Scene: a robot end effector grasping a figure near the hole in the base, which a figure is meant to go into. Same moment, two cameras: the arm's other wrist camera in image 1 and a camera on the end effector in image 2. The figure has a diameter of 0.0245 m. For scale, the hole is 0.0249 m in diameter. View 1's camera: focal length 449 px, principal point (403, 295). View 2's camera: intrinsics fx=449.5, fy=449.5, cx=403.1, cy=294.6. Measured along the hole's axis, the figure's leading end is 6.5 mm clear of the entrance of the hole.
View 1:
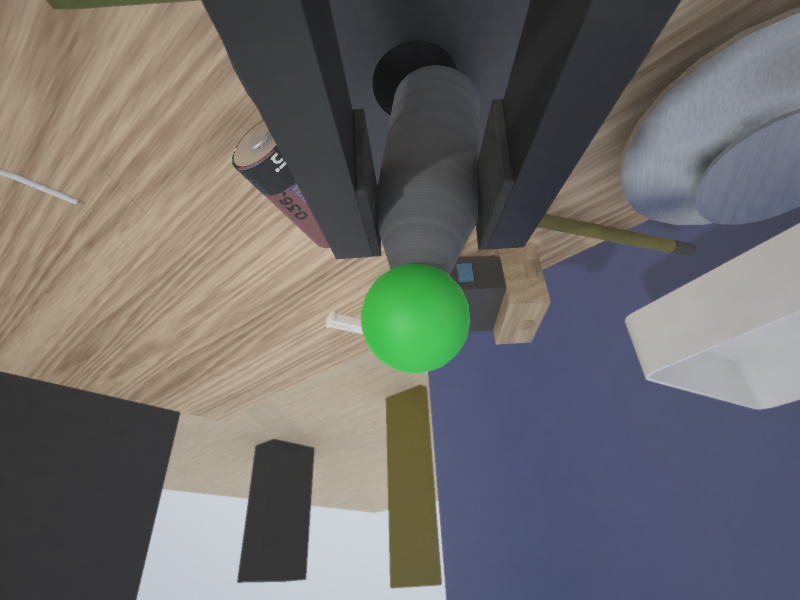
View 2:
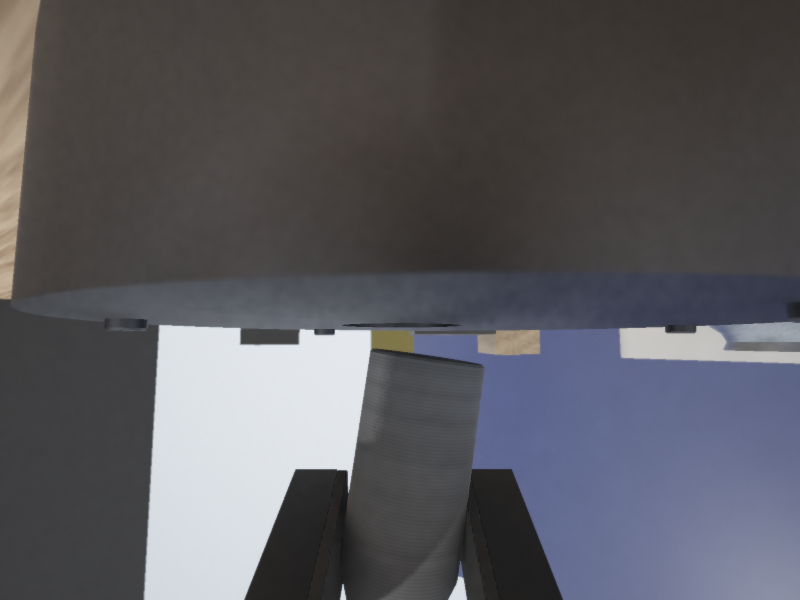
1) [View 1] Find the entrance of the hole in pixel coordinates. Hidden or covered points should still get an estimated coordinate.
(415, 84)

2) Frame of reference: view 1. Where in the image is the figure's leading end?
(436, 105)

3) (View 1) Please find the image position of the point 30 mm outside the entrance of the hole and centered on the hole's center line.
(422, 152)

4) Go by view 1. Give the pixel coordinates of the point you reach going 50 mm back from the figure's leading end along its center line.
(422, 240)

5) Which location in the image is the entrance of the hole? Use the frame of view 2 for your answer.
(401, 325)

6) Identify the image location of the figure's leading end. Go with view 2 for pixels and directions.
(427, 356)

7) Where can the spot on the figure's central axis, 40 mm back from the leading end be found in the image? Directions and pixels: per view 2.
(400, 551)

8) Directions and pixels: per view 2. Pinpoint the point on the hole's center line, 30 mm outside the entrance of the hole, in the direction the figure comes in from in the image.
(401, 474)

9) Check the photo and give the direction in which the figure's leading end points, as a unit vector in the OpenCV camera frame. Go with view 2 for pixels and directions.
[0.14, -0.98, 0.10]

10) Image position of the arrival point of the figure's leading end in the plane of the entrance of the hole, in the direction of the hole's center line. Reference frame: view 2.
(427, 326)

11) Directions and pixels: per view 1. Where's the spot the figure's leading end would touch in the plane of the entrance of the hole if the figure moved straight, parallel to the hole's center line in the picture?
(434, 92)

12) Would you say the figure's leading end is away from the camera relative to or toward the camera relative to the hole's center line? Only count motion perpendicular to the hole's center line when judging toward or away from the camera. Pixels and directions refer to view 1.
away

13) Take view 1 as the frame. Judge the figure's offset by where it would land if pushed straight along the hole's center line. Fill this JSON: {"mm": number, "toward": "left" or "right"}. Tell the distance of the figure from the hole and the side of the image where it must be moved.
{"mm": 5.1, "toward": "left"}

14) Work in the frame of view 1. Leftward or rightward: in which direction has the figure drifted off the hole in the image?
Rightward

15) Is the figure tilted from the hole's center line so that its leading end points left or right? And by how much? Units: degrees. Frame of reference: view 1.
right, 8°

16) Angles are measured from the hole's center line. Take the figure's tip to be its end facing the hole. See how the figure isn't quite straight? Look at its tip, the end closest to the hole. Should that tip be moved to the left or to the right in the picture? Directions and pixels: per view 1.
Left
